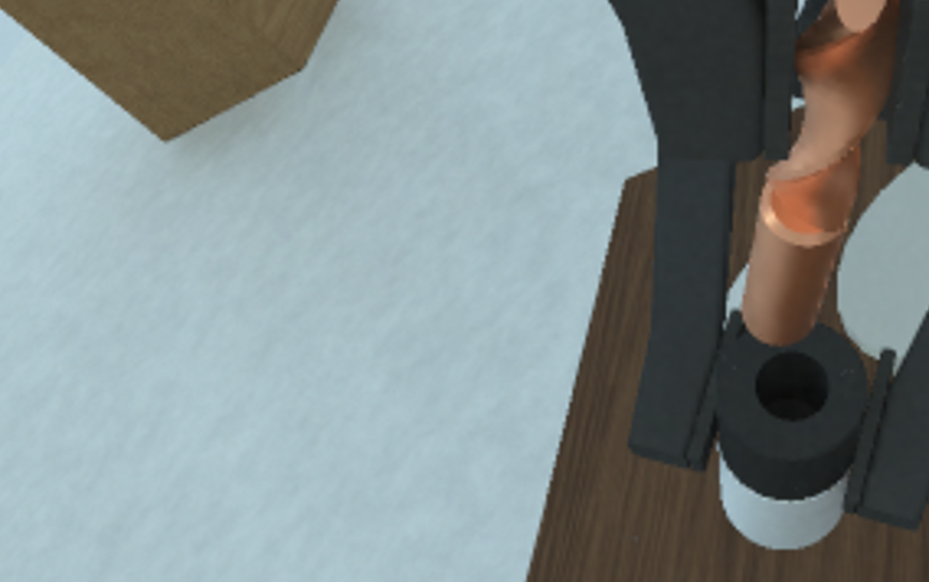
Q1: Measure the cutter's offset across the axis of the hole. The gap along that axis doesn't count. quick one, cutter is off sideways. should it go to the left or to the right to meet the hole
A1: to the right
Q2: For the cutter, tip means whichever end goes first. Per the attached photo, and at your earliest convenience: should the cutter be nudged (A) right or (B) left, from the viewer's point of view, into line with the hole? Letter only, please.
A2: A
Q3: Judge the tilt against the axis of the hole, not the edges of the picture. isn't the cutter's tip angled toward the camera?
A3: no
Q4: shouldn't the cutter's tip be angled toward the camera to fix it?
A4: yes
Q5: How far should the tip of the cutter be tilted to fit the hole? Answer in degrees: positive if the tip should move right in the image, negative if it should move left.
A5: +4.2°
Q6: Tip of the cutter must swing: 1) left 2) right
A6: 2
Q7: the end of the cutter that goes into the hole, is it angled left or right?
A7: left
